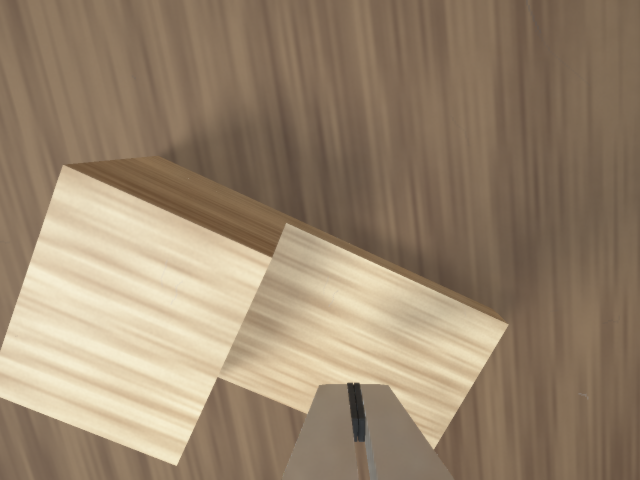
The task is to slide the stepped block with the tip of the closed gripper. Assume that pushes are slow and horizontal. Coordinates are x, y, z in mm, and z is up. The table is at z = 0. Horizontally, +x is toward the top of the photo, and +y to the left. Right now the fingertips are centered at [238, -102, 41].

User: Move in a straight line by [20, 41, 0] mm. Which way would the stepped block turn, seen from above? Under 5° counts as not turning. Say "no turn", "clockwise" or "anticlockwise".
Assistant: no turn

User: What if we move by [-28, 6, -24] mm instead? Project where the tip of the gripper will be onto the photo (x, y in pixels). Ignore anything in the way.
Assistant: [329, 426]

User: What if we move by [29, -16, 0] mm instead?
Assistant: [413, 293]

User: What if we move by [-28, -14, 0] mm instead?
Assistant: [399, 478]
